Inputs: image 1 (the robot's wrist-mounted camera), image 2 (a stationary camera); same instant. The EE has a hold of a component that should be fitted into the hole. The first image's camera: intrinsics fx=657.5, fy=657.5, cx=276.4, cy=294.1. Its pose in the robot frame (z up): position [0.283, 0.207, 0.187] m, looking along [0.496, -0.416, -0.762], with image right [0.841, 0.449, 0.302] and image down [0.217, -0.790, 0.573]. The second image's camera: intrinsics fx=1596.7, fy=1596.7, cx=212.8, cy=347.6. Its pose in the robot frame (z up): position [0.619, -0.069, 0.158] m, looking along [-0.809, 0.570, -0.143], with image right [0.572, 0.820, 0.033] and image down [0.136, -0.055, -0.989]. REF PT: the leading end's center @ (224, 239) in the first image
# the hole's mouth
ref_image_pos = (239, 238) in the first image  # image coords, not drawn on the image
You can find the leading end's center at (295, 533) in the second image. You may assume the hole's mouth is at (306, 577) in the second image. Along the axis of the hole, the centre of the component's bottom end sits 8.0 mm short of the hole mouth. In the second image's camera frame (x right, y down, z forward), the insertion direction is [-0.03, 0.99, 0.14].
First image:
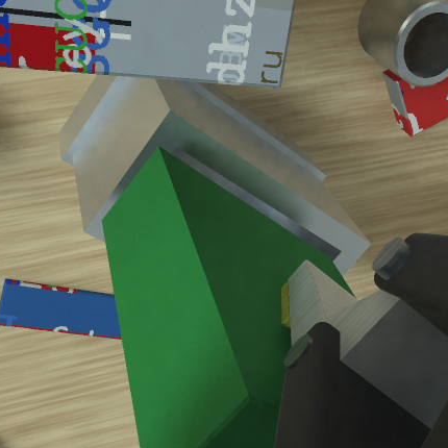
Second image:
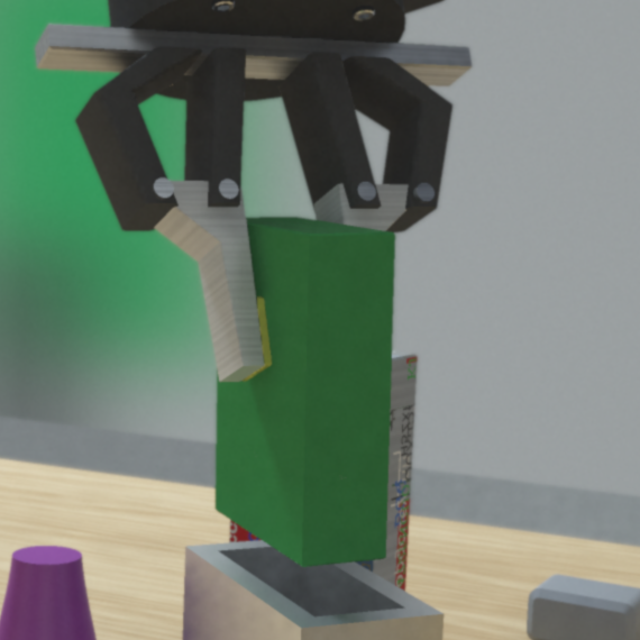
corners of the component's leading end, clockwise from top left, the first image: (158, 147), (327, 257), (276, 312), (104, 218)
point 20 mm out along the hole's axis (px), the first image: (263, 285)
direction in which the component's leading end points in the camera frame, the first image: [-0.29, -0.59, 0.76]
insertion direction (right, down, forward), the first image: [-0.30, -0.57, 0.76]
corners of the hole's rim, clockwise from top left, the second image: (217, 550), (299, 544), (405, 607), (314, 616)
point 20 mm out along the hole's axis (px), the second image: (310, 490)
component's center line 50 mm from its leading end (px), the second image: (300, 315)
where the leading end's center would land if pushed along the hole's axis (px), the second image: (294, 568)
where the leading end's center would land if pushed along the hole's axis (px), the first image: (216, 222)
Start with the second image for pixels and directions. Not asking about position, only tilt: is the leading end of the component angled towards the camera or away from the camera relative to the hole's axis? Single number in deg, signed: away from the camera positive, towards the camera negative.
0
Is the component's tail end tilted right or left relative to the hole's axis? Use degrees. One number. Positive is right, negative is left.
-1
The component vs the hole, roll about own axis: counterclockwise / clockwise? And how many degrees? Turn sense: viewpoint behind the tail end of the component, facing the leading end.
clockwise, 1 deg
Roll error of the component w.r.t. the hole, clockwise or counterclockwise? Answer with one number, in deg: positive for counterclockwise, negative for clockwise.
-1
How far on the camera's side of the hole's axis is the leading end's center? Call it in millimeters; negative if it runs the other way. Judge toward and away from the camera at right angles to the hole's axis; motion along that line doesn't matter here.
-7.2
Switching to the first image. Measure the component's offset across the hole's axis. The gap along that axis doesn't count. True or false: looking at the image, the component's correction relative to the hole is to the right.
True
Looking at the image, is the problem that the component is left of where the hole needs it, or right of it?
It's left of it.
